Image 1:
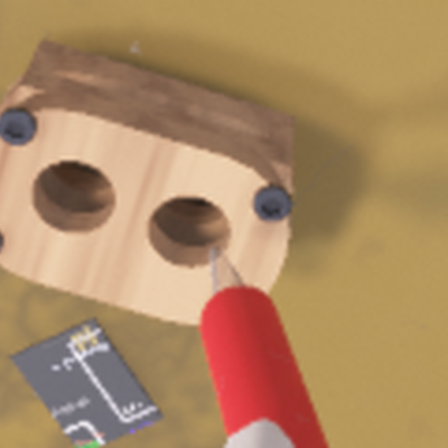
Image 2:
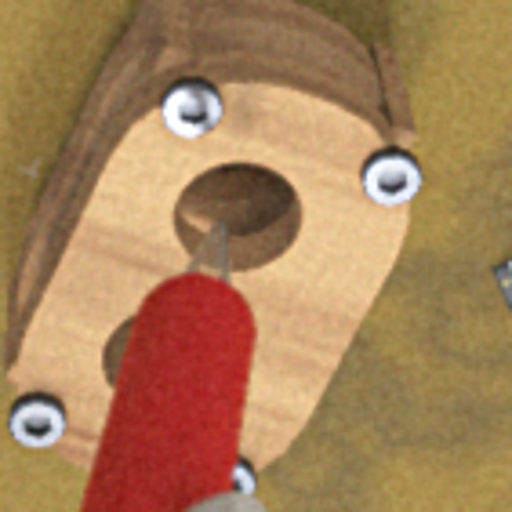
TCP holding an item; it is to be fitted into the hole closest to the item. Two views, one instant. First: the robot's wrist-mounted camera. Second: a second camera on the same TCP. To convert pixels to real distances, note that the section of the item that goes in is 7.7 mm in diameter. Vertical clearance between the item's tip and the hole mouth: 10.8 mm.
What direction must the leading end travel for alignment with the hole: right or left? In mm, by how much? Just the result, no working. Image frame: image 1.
Left, 5.0 mm
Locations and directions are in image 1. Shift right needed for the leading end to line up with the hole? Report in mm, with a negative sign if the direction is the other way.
-5.0
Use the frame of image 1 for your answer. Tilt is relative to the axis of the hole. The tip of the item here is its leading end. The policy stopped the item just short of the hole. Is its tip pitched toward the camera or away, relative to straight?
Its tip is pitched away from the camera.
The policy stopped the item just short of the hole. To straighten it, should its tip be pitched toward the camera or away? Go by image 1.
Its tip should be pitched toward the camera.
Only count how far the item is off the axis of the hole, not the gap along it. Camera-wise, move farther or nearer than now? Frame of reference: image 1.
Farther
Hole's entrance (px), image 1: (189, 232)
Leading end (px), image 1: (216, 250)
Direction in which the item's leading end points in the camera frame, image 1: [-0.19, -0.23, 0.95]
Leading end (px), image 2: (218, 227)
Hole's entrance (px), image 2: (237, 217)
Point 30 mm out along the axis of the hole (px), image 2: (258, 385)
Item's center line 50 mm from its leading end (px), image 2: (171, 437)
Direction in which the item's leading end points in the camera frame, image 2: [0.11, -0.19, 0.98]
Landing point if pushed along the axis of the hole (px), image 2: (212, 172)
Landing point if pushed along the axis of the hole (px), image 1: (221, 215)
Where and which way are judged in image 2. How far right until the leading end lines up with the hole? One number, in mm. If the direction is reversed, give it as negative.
2.2
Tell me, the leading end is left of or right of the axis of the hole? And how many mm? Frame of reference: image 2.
Left, 2.2 mm
